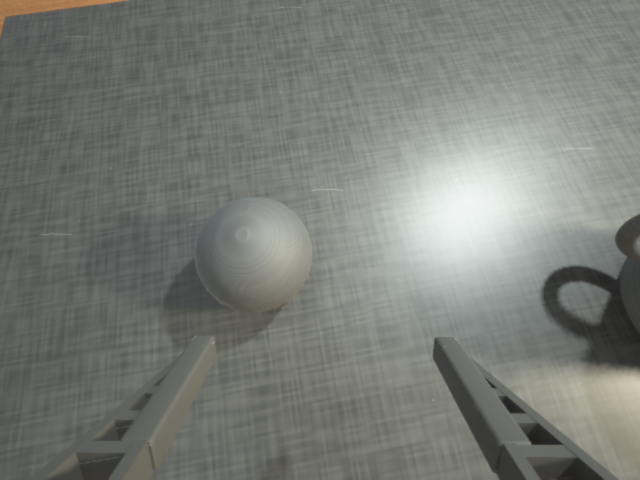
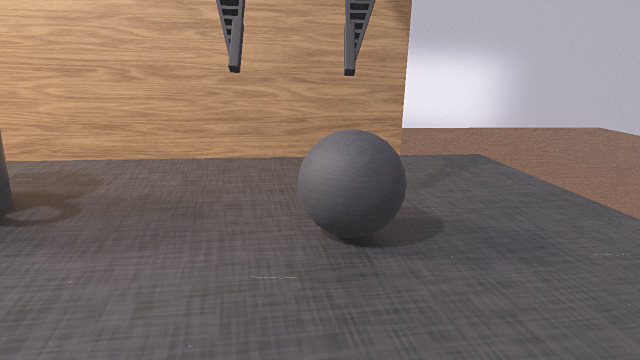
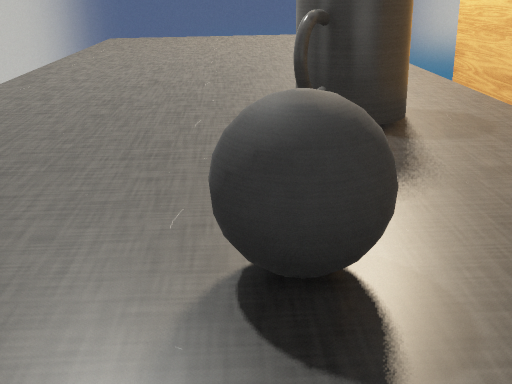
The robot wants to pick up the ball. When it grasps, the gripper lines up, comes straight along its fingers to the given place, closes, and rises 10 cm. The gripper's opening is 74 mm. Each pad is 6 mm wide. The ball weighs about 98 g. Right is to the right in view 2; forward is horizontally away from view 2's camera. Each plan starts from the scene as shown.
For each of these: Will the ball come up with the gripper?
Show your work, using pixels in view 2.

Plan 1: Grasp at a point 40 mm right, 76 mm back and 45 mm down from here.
Open fingertips: [287, 158] and [417, 161]
Their height above the table: 54 mm
Way in: clear.
The fingers overlap it by 16 mm from their tips.
They meet a corner or a slope.
That's too steep for friction to hold.
Answer: No.

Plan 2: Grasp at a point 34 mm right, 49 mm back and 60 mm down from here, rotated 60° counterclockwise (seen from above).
Open fingertips: [310, 187] and [363, 162]
Their height above the table: 40 mm
Way in: clear.
The fingers overlap it by 25 mm from their tips.
Width at the pads: 64 mm
Once gripped, the pads press on it about 15° from head-on.
Weight: about 98 g
Center of mass: [351, 183]
The pads can hold that.
Answer: Yes.

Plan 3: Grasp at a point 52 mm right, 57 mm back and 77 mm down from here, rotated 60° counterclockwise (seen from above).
Open fingertips: [341, 220] and [387, 188]
Their height above the table: 23 mm
Way in: clear.
The fingers overlap it by 49 mm from their tips.
Width at the pads: 68 mm
Once gripped, the pads press on it head-on.
Weight: about 98 g
Center of mass: [351, 183]
The pads can hold that.
Answer: Yes.

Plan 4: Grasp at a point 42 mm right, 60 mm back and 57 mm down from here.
Open fingertips: [293, 171] and [414, 174]
Their height above the table: 43 mm
Way in: clear.
The fingers overlap it by 30 mm from their tips.
Width at the pads: 64 mm
Once gripped, the pads press on it about 15° from head-on.
Weight: about 98 g
Center of mass: [351, 183]
The pads can hold that.
Answer: Yes.

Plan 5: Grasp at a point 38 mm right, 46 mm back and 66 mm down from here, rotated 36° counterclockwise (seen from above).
Open fingertips: [297, 189] and [385, 173]
Their height above the table: 33 mm
Way in: clear.
The fingers overlap it by 30 mm from their tips.
Width at the pads: 66 mm
Once gripped, the pads press on it about 10° from head-on.
Weight: about 98 g
Center of mass: [351, 183]
The pads can hold that.
Answer: Yes.
